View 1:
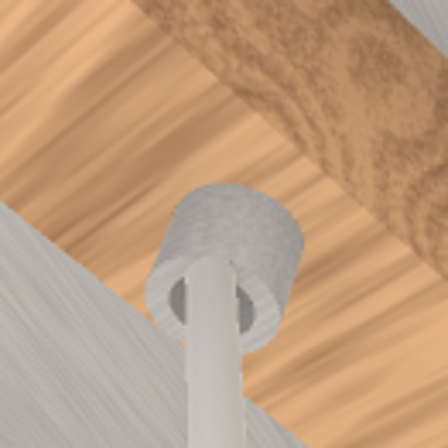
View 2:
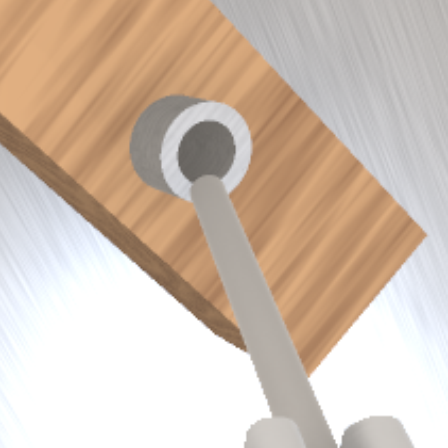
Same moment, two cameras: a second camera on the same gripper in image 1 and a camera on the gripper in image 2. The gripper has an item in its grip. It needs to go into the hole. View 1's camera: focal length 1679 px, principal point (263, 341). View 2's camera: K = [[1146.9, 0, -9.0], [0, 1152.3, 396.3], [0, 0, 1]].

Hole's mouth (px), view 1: (211, 306)
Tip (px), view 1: (210, 277)
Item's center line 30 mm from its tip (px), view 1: (217, 438)
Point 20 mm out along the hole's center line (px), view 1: (162, 441)
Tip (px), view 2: (207, 191)
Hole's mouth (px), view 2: (206, 153)
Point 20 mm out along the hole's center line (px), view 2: (272, 171)
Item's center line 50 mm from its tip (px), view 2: (278, 367)
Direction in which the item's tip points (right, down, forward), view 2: [-0.02, -0.57, 0.82]
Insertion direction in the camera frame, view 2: [-0.29, -0.32, 0.90]
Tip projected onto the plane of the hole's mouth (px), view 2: (203, 189)
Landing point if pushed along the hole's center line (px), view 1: (213, 270)
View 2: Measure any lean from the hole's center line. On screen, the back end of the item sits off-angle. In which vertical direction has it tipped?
Down
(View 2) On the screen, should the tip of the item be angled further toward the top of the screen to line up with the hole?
No
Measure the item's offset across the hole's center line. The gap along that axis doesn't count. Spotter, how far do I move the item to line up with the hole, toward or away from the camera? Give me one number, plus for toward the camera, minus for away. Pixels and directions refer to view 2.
+1.6 mm
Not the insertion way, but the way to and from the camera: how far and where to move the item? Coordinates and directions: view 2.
1.6 mm closer to the camera
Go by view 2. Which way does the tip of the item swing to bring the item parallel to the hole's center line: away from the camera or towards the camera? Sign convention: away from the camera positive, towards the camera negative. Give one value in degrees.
-10
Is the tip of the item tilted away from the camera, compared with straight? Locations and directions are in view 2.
Yes
